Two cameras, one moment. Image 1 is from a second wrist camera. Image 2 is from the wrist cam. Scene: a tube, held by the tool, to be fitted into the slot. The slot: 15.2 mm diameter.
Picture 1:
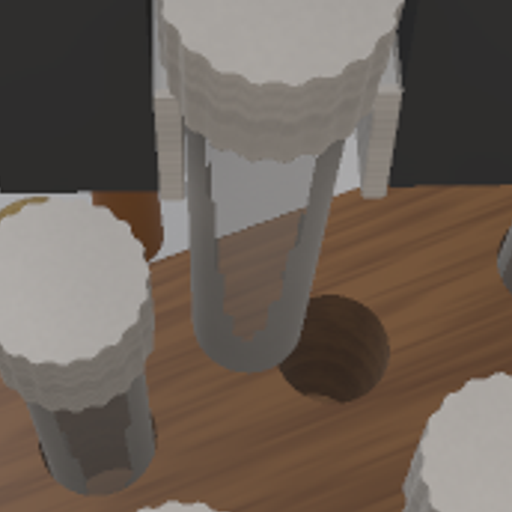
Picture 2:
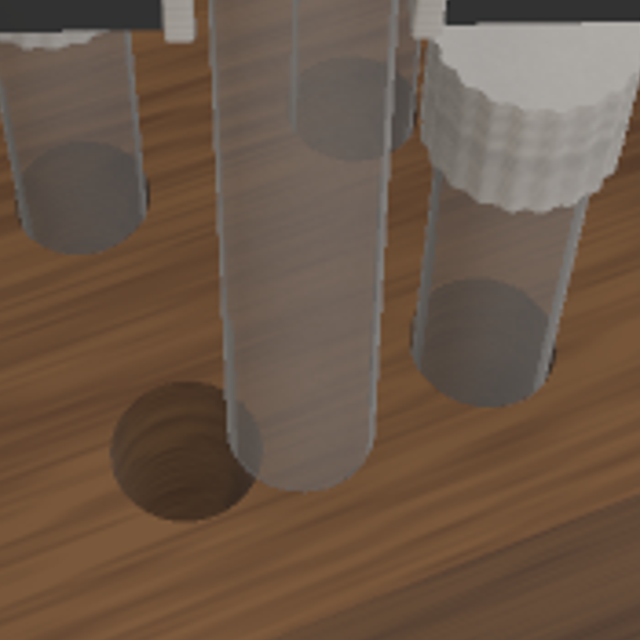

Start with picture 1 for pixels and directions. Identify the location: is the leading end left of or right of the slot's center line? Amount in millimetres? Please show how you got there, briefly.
Leading end at (247, 320), slot at (331, 348)
Gap along the axis ≈ 6.3 mm
Pushed straight in, it lands at (246, 338)
Its miss has a component of 86.0 px left
Scale that way ≈ 7.58 px/mm
Offset = 86.0 / 7.58 = 11.3 mm
Answer: Left, 11.3 mm
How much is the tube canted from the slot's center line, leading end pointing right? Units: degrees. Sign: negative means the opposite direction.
-1
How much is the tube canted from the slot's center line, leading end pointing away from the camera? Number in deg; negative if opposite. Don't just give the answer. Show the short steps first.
If it were straight, the tube would be seen about 22° from end-on
It's seen about 15° from end-on
Its rear end leans 22 - 15 = 7° toward the camera, so its leading end points away from the camera
Answer: 7
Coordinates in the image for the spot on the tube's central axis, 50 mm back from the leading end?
(260, 184)
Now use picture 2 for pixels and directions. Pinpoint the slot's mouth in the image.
(186, 449)
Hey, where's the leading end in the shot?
(300, 432)
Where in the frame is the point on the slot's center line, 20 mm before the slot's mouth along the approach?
(178, 349)
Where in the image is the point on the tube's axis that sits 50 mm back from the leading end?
(302, 69)
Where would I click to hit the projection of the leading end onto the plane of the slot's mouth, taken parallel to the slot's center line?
(299, 462)
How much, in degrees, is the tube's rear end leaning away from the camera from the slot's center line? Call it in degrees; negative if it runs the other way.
6
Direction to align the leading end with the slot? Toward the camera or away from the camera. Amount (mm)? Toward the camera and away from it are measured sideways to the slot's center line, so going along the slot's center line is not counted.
Away, 1.6 mm
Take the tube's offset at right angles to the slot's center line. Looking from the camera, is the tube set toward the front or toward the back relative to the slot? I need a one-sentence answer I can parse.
It is set toward the front.
